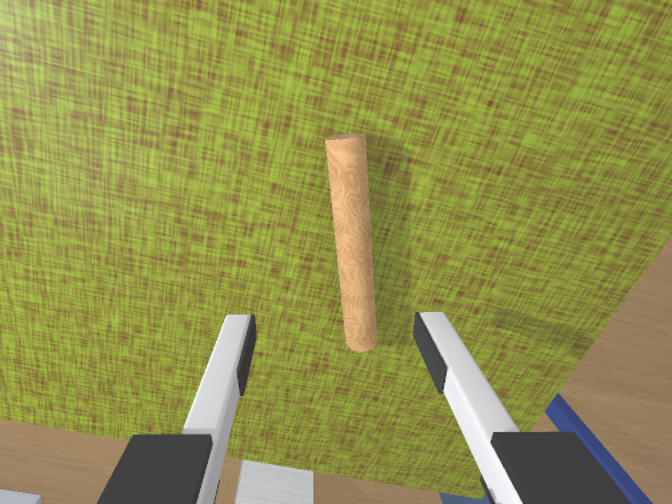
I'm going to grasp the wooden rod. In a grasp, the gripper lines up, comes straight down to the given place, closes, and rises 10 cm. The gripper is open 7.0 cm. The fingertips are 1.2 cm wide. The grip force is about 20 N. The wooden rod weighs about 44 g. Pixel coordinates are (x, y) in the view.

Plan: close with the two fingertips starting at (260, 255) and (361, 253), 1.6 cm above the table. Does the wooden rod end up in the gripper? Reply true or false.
false
